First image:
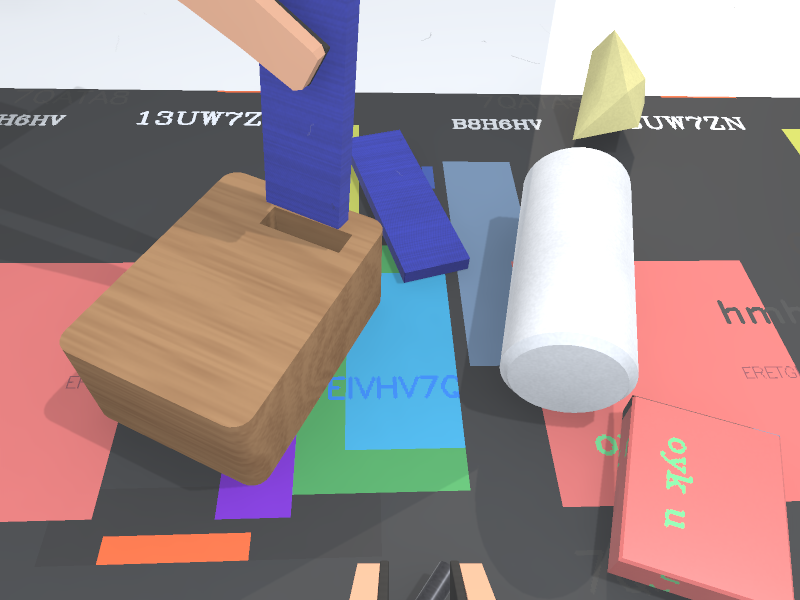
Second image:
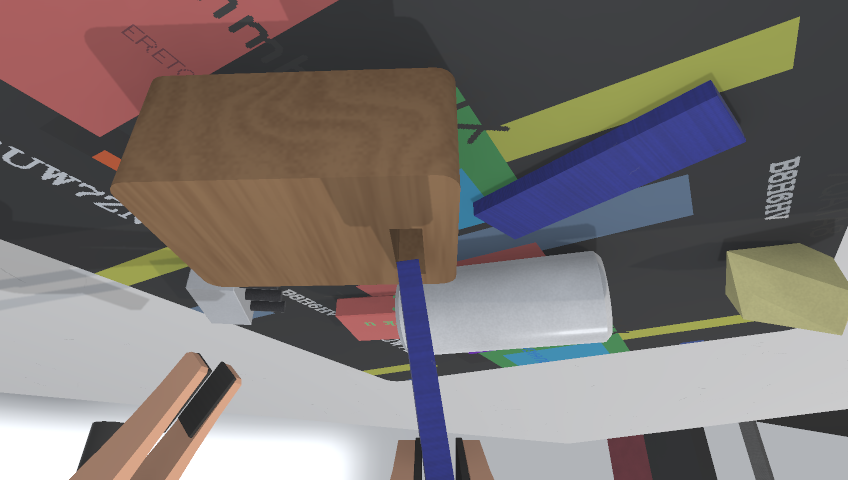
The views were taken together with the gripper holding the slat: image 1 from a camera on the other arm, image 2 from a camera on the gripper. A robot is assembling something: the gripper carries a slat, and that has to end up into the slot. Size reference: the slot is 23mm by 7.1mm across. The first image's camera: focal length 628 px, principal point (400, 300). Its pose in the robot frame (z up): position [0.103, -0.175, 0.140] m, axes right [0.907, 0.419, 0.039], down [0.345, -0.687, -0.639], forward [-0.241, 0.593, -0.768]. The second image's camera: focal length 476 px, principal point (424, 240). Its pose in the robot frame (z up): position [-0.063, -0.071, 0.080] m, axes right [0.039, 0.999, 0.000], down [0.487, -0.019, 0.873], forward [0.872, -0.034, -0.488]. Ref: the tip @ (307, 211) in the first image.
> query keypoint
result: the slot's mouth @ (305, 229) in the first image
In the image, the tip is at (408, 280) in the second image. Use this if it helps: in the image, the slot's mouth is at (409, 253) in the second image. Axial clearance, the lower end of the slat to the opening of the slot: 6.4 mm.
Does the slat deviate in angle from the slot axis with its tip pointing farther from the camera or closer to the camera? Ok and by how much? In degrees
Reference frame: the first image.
7 degrees closer
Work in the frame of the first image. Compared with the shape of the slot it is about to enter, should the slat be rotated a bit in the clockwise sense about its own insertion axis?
No
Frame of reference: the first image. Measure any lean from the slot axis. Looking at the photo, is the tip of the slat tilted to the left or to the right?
To the left.
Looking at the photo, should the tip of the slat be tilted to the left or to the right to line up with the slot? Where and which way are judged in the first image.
To the right.
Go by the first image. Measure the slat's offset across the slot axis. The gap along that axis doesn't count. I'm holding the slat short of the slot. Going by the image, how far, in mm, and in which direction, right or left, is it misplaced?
1 mm, right
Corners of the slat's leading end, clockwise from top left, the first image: (266, 202), (277, 193), (348, 220), (338, 230)
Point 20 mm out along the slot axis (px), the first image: (299, 165)
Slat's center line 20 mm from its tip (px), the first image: (306, 137)
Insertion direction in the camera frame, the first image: [-0.04, 0.64, 0.77]
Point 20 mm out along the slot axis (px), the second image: (407, 335)
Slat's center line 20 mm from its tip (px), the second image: (421, 365)
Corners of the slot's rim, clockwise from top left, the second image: (389, 229), (422, 228), (425, 273), (398, 274)
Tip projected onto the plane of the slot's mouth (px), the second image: (409, 255)
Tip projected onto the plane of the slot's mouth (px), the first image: (308, 230)
